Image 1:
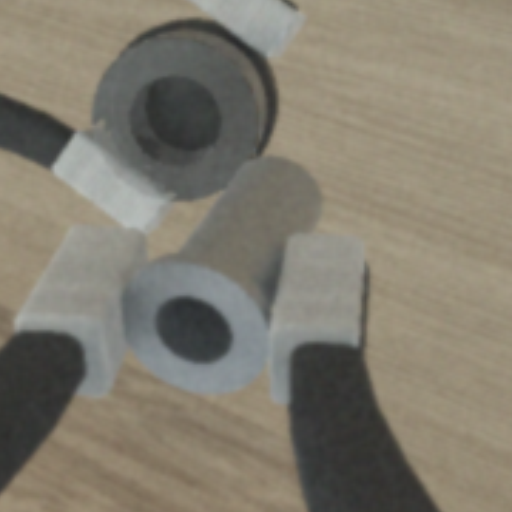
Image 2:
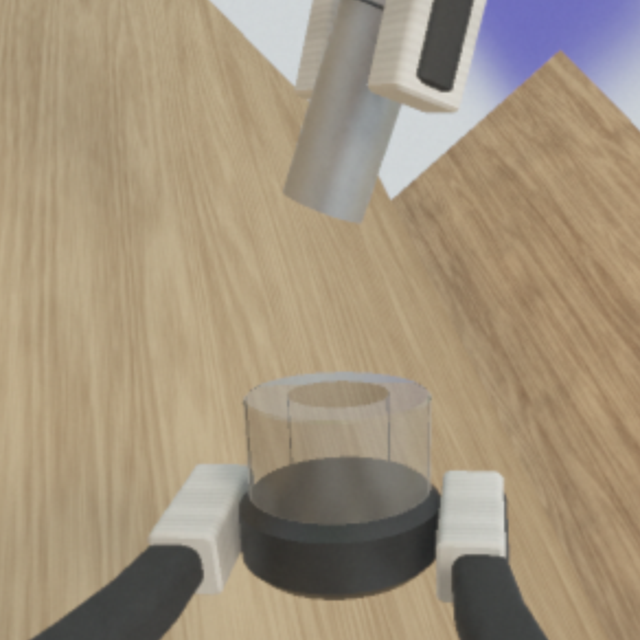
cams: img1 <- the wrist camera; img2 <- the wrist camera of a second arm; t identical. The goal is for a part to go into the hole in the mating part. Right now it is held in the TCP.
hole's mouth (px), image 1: (175, 121)
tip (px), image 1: (277, 198)
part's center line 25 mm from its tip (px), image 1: (206, 310)
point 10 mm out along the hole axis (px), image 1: (163, 132)
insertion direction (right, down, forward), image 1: [-0.03, -0.22, 0.98]
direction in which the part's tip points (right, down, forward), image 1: [0.21, -0.46, 0.86]
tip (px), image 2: (322, 206)
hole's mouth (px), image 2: (338, 393)
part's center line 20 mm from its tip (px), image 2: (368, 64)
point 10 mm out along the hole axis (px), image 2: (336, 318)
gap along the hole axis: 23.2 mm
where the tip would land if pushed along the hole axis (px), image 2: (328, 364)
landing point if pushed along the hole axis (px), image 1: (286, 162)
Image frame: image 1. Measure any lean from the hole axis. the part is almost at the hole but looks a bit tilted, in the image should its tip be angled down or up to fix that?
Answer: its tip should be angled down.
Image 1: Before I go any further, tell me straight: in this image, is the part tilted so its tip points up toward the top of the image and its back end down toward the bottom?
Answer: Yes
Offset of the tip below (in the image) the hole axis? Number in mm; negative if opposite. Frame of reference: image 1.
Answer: 6.3
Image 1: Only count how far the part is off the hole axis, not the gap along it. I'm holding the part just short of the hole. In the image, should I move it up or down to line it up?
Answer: up
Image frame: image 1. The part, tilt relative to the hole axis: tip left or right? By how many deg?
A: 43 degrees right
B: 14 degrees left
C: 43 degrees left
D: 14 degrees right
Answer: D
